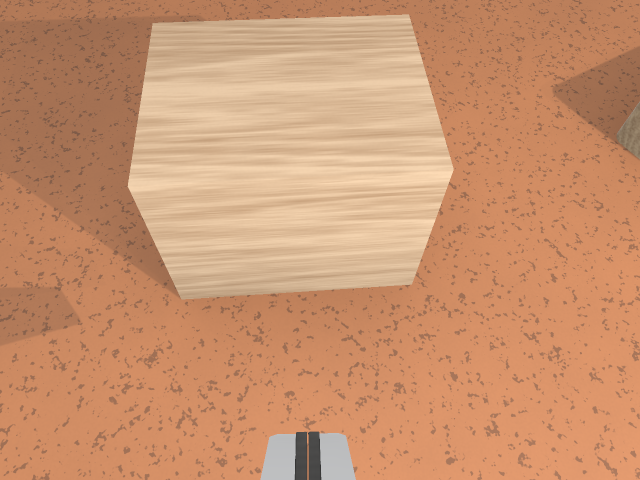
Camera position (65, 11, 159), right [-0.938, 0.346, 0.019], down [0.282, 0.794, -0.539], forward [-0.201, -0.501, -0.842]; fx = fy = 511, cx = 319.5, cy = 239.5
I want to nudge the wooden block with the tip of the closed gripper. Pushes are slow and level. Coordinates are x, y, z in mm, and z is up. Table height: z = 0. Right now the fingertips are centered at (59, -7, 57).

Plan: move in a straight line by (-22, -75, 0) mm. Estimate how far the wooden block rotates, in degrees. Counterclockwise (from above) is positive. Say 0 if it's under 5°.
0
